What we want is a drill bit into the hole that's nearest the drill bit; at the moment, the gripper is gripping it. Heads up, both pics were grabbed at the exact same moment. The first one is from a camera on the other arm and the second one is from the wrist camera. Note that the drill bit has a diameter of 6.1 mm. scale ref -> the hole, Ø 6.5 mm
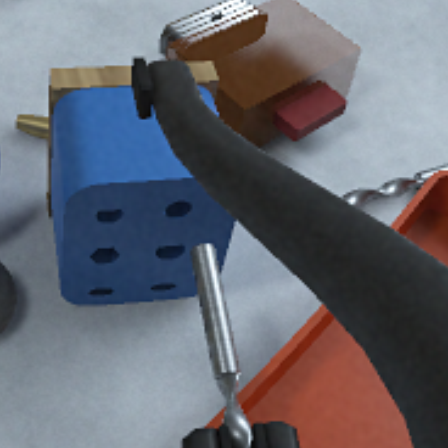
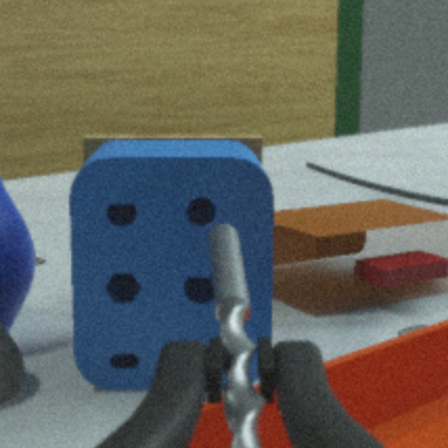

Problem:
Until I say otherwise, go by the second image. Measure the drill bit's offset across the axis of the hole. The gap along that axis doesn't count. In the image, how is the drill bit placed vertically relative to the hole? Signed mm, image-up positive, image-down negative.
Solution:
-3.3 mm
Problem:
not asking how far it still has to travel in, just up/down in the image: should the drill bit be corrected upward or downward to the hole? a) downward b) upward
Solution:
b
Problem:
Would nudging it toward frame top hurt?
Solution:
No
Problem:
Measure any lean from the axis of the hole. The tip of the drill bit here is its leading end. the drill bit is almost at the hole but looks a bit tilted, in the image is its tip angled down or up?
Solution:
its tip is angled up.
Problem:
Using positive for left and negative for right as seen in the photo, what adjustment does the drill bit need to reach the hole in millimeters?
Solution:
+4.3 mm
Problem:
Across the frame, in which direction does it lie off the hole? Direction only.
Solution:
right
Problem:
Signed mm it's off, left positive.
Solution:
-4.3 mm
